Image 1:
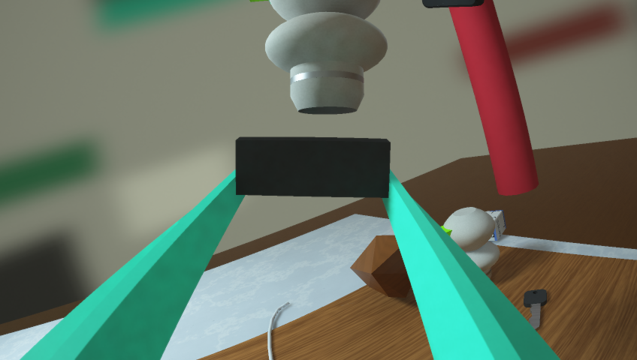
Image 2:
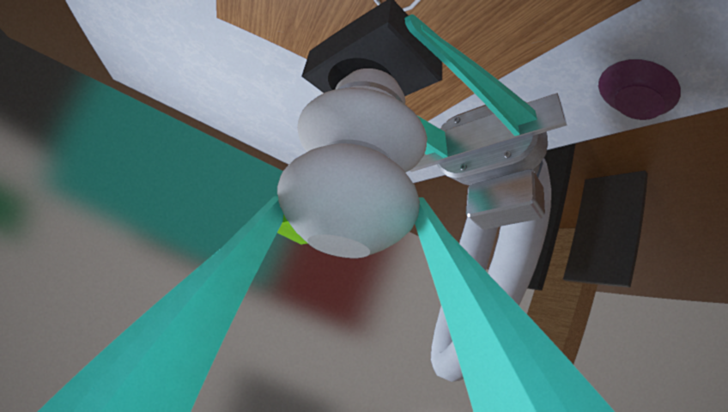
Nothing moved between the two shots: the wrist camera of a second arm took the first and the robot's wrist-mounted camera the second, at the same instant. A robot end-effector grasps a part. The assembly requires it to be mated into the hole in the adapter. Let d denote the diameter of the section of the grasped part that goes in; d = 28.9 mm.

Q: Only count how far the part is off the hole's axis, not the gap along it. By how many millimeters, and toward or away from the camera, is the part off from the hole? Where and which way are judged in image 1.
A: 1.4 mm away from the camera.
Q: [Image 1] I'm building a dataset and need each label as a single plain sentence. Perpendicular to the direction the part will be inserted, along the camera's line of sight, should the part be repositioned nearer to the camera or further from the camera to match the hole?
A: It should be repositioned nearer to the camera.
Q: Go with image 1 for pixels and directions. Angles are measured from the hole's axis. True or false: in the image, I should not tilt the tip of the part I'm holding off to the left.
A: False
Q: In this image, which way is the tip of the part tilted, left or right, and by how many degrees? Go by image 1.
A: Right, 2 degrees
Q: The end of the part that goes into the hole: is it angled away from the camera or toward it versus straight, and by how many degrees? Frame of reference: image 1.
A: Toward the camera, 2°
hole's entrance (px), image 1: x=301, y=137
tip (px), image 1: x=327, y=110
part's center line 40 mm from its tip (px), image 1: x=325, y=17
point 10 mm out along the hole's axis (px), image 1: x=301, y=111
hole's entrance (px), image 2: x=360, y=82
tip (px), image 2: x=372, y=88
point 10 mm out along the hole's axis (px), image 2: x=357, y=98
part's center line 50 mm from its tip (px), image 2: x=349, y=194
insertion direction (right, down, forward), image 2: [0.12, -0.90, 0.42]
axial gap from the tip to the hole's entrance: 10.7 mm
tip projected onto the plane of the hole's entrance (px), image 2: x=374, y=71
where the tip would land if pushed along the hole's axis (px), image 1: x=327, y=138
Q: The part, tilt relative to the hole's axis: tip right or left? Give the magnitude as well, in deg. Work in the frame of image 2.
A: right, 3 degrees
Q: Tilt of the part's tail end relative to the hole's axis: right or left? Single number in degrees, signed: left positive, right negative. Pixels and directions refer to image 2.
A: 3
